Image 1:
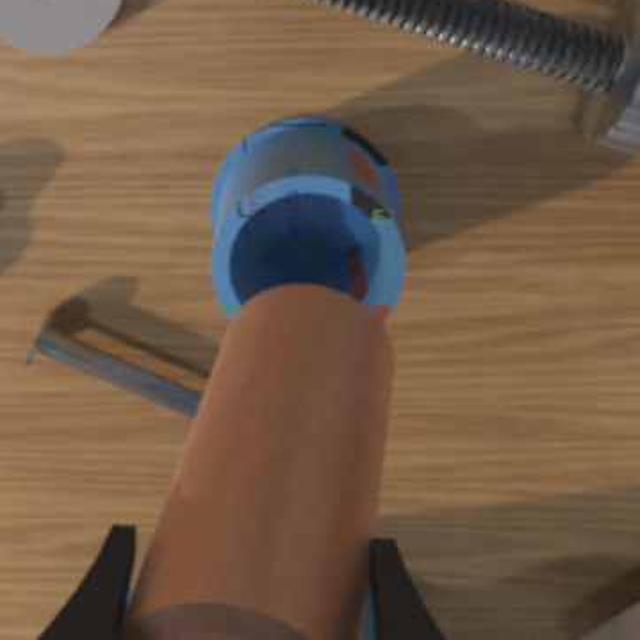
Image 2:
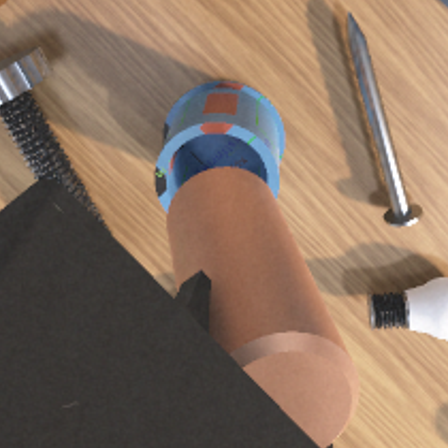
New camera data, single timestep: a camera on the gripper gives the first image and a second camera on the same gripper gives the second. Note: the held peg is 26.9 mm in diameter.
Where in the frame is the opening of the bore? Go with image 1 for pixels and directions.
(308, 267)

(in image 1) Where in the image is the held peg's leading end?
(310, 350)

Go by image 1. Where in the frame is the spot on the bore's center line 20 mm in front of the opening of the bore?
(310, 316)

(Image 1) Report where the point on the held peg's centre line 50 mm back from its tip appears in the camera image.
(252, 594)

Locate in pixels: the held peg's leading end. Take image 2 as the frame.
(221, 214)

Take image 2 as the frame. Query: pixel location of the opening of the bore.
(216, 181)

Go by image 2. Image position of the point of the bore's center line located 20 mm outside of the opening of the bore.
(211, 215)

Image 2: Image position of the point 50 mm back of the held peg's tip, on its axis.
(262, 346)

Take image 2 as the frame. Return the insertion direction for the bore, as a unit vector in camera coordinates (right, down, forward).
[0.03, -0.30, 0.95]

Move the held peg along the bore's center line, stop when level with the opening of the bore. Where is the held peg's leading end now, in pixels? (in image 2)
(227, 172)

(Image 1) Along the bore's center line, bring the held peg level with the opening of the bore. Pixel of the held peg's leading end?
(307, 287)

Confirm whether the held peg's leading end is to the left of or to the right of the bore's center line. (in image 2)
Right

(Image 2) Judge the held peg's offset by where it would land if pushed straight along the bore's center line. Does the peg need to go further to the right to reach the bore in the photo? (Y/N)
N

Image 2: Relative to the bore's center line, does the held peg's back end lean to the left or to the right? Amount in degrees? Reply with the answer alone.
Right, 12°

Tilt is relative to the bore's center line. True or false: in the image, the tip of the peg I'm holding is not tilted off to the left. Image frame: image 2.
False

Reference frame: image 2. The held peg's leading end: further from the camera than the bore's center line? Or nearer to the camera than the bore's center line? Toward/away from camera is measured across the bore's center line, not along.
Nearer

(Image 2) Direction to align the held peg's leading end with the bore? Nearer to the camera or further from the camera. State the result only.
Further
